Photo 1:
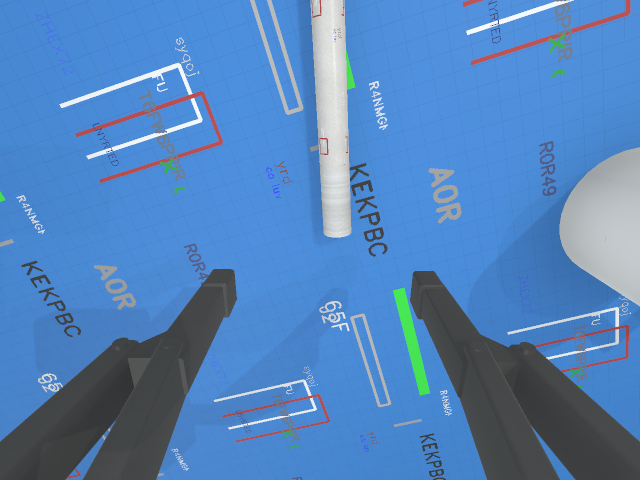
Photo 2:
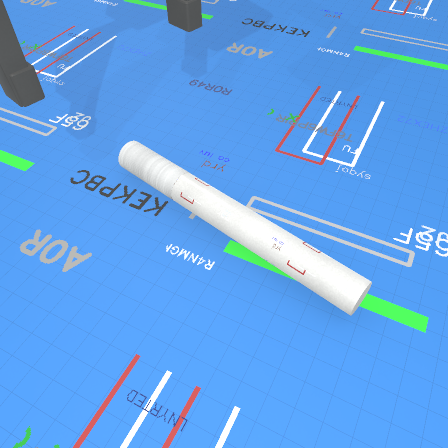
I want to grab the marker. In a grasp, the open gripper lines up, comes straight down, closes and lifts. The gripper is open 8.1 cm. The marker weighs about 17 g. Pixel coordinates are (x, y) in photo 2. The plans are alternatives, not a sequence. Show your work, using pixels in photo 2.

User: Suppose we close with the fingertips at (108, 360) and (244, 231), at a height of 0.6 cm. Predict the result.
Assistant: Way in: a finger hits the marker at (233, 207).
Answer: A finger hits the marker on the way in.

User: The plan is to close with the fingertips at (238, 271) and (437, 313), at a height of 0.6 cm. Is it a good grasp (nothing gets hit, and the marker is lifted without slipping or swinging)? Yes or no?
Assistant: Way in: clear.
The fingers overlap it by 1.0 cm from their tips.
They only catch its edge, so the first finger pushes it aside.
Answer: No

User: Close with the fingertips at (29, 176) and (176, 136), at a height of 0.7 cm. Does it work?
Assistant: Way in: clear.
The fingers overlap it by 0.9 cm from their tips.
They only catch its edge, so the first finger pushes it aside.
Answer: No.

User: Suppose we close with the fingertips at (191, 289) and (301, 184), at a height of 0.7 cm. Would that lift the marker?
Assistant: Way in: clear.
The fingers overlap it by 0.9 cm from their tips.
Width at the pads: 1.5 cm
Once gripped, the pads press on it head-on.
Weight: about 17 g
Center of mass: (227, 215), 1.5 cm horizontally from the middle of where it's gripped
The pads can hold that.
Answer: Yes.

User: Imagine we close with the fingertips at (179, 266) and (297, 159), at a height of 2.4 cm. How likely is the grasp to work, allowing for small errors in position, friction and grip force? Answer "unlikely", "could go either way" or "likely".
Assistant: Way in: clear.
Between the pads: nothing. They close 0.8 cm short of it.
Answer: unlikely
